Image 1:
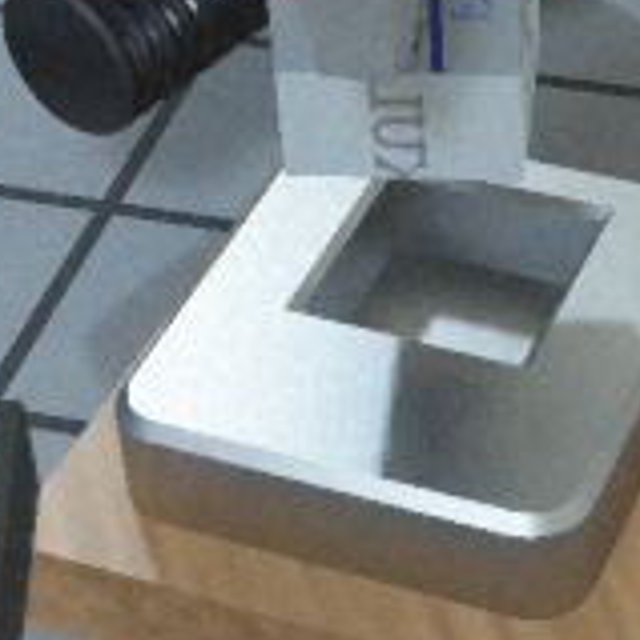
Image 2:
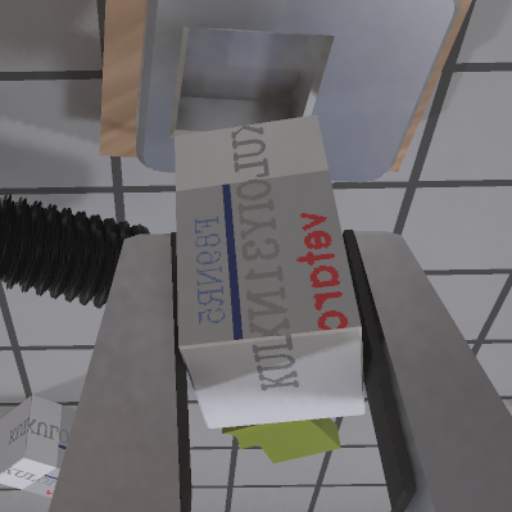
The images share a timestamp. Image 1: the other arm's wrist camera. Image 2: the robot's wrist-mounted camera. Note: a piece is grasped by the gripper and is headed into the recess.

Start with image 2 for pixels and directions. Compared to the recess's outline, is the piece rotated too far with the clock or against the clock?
against

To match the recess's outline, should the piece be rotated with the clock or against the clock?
with

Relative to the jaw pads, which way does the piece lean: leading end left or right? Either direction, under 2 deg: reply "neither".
neither

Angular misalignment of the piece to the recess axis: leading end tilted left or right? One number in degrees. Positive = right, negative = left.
0

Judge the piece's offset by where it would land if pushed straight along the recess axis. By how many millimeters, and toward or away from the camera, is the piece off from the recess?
3 mm away from the camera.

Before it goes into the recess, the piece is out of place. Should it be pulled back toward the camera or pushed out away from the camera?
Pulled back

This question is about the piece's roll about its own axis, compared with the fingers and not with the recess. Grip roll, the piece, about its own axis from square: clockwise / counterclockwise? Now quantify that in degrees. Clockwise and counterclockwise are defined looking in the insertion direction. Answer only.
11 deg counterclockwise

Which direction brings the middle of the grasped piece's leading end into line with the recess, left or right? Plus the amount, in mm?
1 mm right

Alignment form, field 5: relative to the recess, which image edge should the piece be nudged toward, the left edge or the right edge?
Right edge
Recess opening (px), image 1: (452,257)
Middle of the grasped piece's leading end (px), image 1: (416,109)
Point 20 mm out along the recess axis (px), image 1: (443,91)
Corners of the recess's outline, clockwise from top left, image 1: (389,167), (601,212), (521,357), (297,305)
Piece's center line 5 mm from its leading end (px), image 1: (413,66)
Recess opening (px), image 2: (247,89)
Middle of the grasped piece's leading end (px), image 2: (253,172)
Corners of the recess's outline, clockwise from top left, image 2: (189,31), (326,40), (297,140), (175,133)
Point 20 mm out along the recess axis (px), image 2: (258,172)
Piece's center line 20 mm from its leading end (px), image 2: (264,273)
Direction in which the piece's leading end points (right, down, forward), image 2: [0.01, -0.72, 0.70]
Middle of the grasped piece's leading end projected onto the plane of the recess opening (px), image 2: (244,102)
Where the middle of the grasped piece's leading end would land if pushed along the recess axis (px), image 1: (424,251)

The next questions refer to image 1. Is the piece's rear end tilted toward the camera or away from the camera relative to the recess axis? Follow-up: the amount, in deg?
0 deg

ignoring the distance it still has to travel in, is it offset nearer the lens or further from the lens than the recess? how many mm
further from the lens, 1 mm
